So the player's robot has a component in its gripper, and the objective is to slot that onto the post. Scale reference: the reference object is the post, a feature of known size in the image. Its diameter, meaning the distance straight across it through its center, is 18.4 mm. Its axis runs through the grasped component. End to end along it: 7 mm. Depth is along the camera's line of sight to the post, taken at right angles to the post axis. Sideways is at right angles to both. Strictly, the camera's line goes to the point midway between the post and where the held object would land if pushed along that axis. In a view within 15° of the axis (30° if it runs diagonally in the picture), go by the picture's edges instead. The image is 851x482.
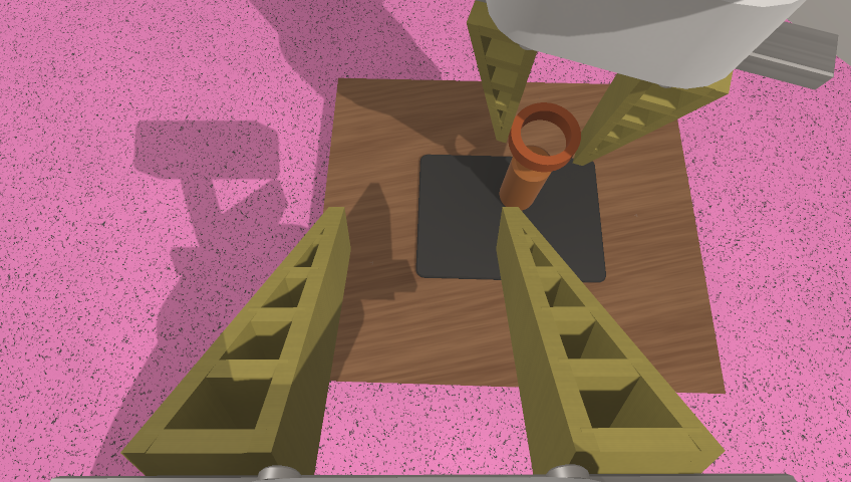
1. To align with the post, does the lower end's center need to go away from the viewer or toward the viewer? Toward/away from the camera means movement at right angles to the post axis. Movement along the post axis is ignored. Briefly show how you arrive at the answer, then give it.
Lower end at (541, 141), post at (533, 161)
Gap along the axis ≈ 11.2 mm
Pushed straight on, it lands at (535, 154)
Its miss has a component of 6.9 px away from the viewer
Scale that way ≈ 1.99 px/mm
Offset = 6.9 / 1.99 = 3.5 mm
Answer: toward

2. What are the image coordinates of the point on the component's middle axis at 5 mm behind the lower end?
(544, 135)

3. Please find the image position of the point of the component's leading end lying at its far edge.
(554, 115)

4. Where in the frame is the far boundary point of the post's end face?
(539, 148)

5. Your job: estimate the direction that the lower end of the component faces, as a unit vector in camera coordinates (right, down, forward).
[0.02, 0.26, 0.96]

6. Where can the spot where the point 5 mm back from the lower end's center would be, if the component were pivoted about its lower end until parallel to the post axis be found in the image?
(544, 135)
